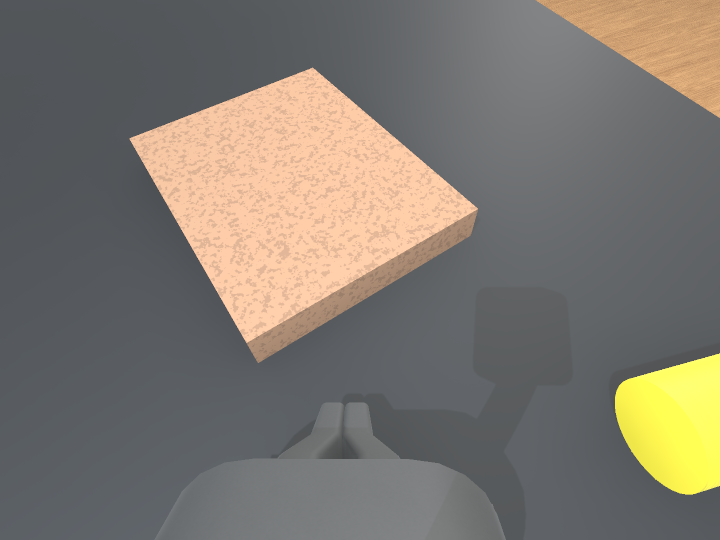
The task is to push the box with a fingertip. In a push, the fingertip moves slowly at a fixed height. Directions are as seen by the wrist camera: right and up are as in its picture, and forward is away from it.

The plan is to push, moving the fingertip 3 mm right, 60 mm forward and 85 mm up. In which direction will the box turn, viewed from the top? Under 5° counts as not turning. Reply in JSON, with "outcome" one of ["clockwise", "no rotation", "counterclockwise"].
{"outcome": "counterclockwise"}

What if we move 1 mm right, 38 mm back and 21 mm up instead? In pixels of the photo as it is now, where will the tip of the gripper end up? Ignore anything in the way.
(345, 404)

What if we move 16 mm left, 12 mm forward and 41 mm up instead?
(309, 322)

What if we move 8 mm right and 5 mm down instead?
(365, 440)

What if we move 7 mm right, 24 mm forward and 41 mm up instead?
(363, 318)

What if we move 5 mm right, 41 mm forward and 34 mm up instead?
(358, 329)

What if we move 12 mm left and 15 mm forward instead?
(318, 415)
